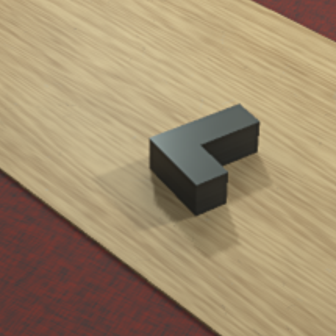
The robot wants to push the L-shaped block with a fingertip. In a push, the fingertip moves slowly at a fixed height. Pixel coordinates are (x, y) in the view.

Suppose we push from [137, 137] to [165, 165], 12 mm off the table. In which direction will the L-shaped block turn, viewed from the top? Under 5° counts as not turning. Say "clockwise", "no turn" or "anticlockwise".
anticlockwise
